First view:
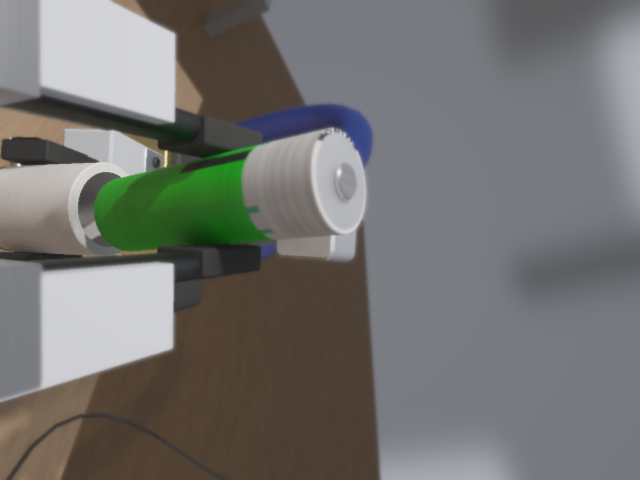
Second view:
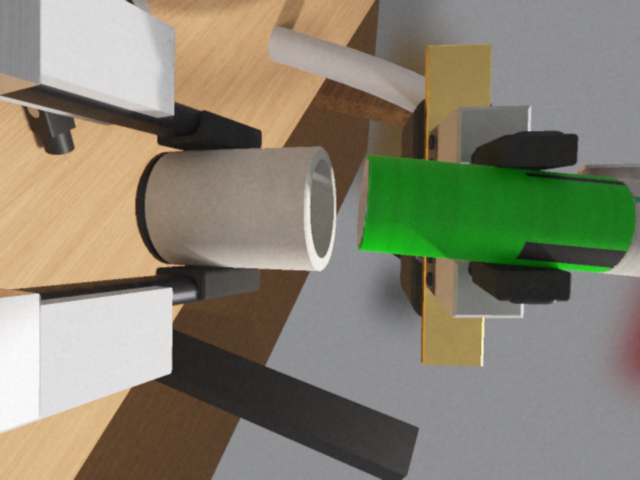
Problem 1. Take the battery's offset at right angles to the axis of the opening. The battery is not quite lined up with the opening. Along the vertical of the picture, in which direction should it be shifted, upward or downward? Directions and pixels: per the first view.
Upward

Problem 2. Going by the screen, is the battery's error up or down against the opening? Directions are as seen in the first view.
The error is down on the screen.

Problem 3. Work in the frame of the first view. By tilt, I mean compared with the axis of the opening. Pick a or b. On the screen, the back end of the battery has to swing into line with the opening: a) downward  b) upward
a

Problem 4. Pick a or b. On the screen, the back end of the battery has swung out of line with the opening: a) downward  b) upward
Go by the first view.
b

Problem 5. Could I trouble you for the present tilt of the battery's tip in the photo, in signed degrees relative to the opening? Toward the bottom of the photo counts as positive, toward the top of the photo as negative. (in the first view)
+5.8°

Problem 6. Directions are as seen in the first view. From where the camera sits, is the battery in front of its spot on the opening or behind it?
in front

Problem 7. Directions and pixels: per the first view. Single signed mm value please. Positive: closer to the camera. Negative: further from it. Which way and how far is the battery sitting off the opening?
2

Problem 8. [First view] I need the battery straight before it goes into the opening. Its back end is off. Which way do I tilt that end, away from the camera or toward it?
Away from the camera.

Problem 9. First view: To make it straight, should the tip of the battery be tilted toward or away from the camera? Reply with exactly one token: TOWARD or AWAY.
TOWARD

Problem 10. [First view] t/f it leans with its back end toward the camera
true
